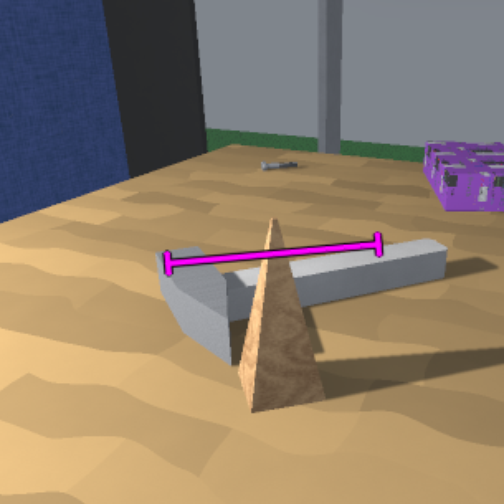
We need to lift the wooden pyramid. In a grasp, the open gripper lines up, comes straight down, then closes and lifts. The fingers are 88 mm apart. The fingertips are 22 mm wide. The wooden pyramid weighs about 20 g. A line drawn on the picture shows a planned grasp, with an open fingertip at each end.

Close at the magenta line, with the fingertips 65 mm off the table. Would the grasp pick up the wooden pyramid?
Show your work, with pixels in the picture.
Open fingertips: [167, 263] and [378, 244]
Way in: clear.
The fingers overlap it by 15 mm from their tips.
Width at the pads: 7 mm
Once gripped, the pads press on it about 10° from head-on.
Weight: about 20 g
Center of mass: [279, 346], 0 mm horizontally from the middle of where it's gripped
The pads can hold that.
Answer: Yes.
